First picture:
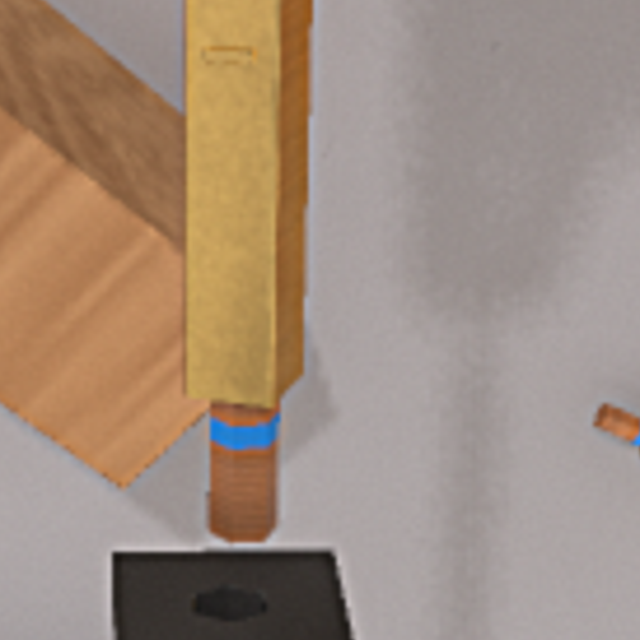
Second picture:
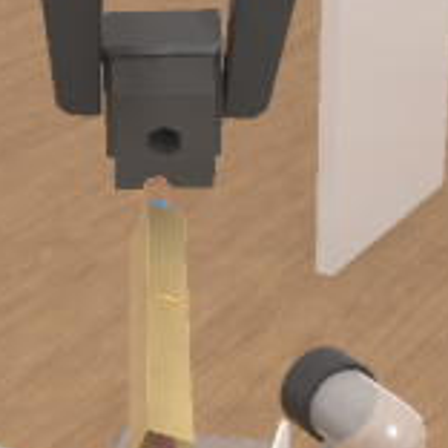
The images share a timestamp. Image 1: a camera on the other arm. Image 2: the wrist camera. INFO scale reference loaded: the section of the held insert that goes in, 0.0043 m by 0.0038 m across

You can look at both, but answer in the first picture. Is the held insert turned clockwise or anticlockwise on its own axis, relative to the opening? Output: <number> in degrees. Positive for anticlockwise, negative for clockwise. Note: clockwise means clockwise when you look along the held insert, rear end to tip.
-22
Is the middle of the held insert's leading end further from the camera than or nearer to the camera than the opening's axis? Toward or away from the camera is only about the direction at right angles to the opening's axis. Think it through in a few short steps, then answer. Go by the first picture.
The first picture: tip at (242, 531), opening at (229, 602)
The second picture: tip at (156, 188), opening at (164, 142)
Let g be the gap along the axis, d the offset away from the first picture's camera, and s the offset to the right in the first picture
s ≈ 0.8 mm
In the first picture it looks 4.5 mm out along the axis: 0.89 g + 0.45 d = 4.5
In the second picture it looks 6.2 mm out along the axis: 0.49 g + 0.87 d - 0.06 s = 6.2
Solving: g = 2.0 mm, d = 6.1 mm
Answer: Further
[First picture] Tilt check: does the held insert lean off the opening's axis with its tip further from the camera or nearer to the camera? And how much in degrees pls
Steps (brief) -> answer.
Tip at (242, 531)
30 mm back along its center line: (249, 49)
If it were straight, that would be at (249, 51)
The difference has a component of 1.9 px further from the camera
At about 4.14 px/mm, that's 1.9 / 4.14 = 0.5 mm
Its rear end leans asin(0.5 / 30) = 1° that way, so its tip points nearer to the camera
Answer: 1° nearer
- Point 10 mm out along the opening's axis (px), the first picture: (231, 451)
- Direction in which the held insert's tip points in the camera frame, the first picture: [0.00, 0.89, 0.46]
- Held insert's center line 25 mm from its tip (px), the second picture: (158, 294)
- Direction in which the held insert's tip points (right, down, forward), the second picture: [0.02, -0.67, 0.74]
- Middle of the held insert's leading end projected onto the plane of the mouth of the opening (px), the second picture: (156, 180)
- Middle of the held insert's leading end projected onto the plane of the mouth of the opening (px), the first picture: (242, 559)
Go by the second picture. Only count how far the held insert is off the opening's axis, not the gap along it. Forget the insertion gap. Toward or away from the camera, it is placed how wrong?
Too far away from the camera
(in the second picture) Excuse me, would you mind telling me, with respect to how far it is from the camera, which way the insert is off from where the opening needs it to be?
Too far from the camera
